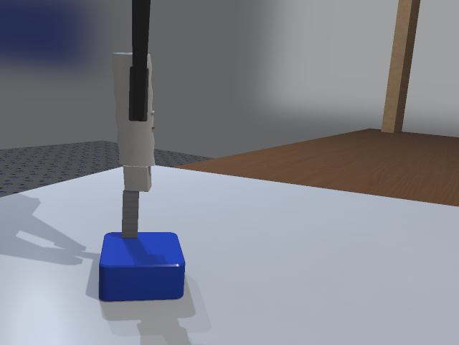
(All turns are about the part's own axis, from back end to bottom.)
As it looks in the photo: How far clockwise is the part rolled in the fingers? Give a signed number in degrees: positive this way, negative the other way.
16

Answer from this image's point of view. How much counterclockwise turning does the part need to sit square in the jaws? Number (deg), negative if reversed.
16

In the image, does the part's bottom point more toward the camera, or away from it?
away
